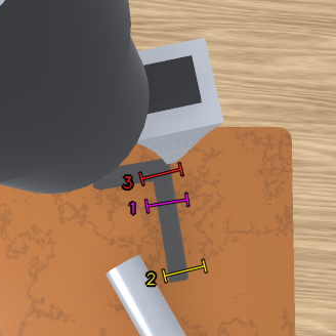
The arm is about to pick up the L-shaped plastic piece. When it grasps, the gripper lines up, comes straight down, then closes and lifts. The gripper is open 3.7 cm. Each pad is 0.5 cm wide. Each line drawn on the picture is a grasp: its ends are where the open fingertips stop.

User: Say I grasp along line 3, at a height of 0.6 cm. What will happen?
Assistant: A finger hits the L-shaped plastic piece on the way in.
